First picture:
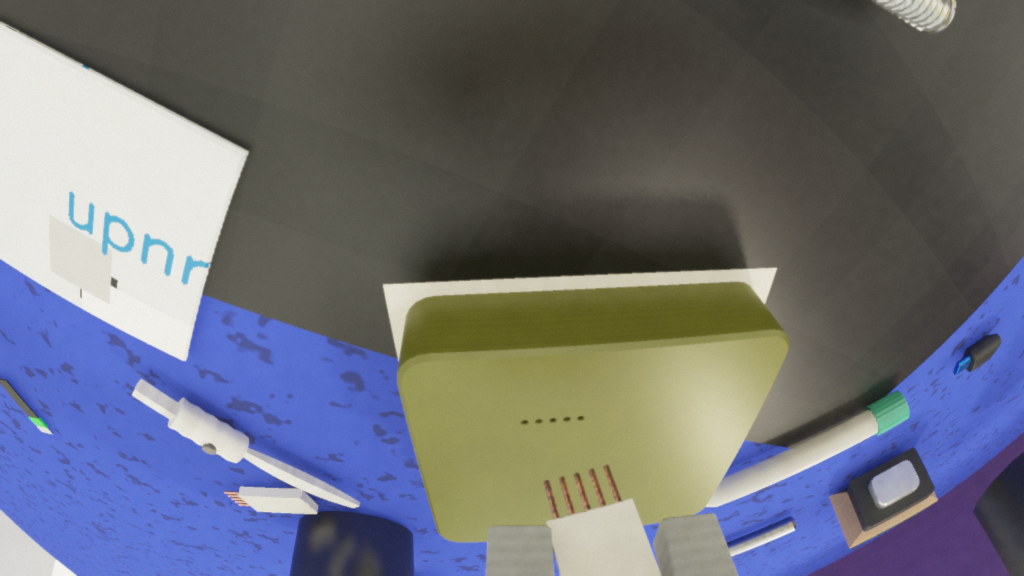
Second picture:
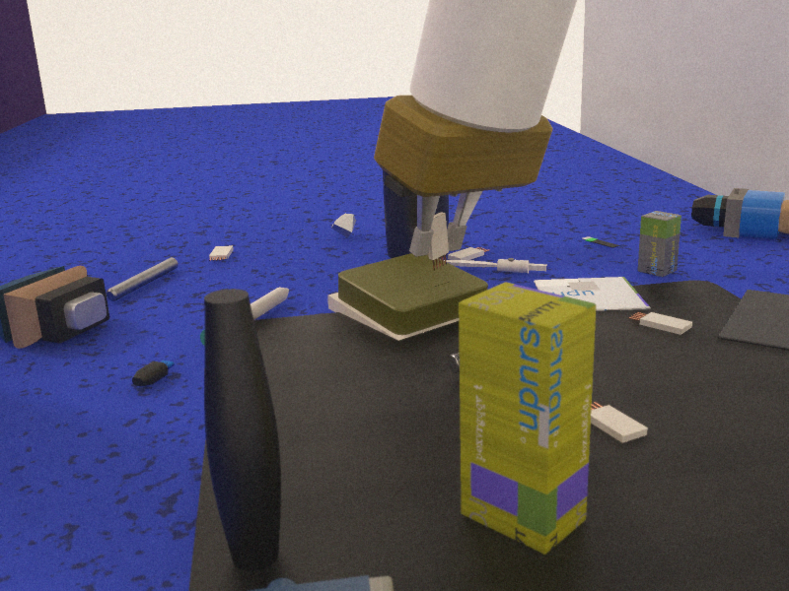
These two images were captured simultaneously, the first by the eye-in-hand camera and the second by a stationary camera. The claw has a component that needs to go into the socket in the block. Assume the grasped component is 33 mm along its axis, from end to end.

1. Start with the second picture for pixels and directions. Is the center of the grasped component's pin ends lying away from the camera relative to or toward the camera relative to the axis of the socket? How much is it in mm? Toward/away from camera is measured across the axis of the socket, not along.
1.5 mm toward

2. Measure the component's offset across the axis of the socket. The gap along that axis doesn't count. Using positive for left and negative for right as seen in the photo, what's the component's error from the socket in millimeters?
+1.8 mm

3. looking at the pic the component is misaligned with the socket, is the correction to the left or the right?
to the right

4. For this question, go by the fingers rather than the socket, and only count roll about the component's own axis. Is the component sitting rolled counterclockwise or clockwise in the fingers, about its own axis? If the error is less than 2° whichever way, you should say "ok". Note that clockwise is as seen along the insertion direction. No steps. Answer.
Counterclockwise

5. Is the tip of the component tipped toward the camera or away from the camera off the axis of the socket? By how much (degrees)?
1° away

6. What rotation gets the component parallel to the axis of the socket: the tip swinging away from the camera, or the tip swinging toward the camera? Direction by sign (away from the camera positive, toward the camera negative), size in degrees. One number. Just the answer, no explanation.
-1

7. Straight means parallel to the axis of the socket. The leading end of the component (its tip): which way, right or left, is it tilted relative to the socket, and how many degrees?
Right, 8°

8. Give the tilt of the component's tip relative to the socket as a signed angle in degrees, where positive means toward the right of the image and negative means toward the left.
+8°

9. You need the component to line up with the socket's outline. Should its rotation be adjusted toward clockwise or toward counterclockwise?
It should be adjusted toward clockwise.

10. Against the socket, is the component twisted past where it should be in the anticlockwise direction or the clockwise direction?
anticlockwise
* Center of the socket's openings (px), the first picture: (552, 420)
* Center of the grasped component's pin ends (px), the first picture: (576, 474)
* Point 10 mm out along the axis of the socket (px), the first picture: (560, 466)
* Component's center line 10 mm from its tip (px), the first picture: (593, 527)
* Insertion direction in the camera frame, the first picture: [-0.08, -0.57, 0.82]
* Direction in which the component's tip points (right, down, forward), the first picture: [-0.20, -0.62, 0.76]
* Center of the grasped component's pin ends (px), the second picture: (440, 267)
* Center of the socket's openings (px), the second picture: (442, 284)
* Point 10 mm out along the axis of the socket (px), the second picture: (442, 269)
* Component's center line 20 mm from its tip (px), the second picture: (437, 236)
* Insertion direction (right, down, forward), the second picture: [-0.03, 0.91, 0.42]
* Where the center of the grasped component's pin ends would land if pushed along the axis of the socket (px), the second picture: (439, 284)
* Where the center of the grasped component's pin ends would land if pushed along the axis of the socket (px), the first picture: (565, 419)

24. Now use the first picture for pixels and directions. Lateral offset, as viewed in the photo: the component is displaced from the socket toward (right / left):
Right

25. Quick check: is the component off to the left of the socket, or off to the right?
It's off to the right.

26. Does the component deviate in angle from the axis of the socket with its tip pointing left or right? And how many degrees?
6° left

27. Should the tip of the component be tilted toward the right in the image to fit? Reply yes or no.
yes

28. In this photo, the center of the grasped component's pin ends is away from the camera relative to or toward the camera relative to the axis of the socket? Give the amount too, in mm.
0.4 mm away
